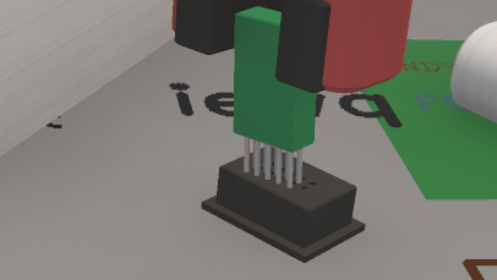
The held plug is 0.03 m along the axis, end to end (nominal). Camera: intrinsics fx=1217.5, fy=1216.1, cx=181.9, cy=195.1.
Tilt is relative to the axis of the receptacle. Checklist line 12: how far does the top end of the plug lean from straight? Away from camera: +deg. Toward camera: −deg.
3.5°
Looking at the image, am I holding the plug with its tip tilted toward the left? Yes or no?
No
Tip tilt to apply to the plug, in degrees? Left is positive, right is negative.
+4.9°
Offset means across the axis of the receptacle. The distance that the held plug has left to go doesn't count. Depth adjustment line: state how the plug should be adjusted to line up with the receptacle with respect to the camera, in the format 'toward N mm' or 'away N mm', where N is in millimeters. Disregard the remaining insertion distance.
away 14.2 mm
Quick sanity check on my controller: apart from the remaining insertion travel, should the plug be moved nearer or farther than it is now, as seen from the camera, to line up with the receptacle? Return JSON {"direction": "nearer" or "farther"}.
{"direction": "farther"}
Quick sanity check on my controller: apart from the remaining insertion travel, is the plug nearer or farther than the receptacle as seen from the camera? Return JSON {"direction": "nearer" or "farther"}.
{"direction": "nearer"}
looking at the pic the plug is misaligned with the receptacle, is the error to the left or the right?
to the left
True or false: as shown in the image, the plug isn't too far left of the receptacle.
False
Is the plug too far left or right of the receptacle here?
left
